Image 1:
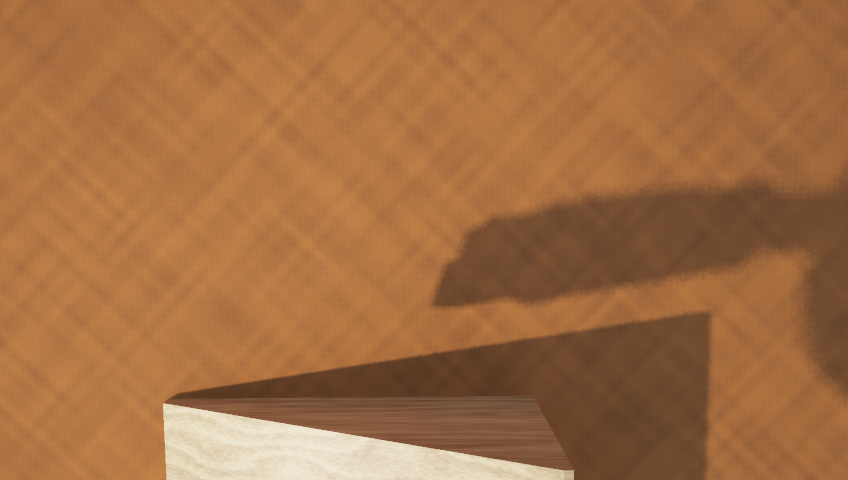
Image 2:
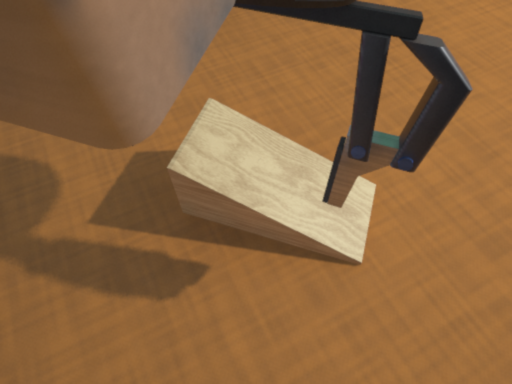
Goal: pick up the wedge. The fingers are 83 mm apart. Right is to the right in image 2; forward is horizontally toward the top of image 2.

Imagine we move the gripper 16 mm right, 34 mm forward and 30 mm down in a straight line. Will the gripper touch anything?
No
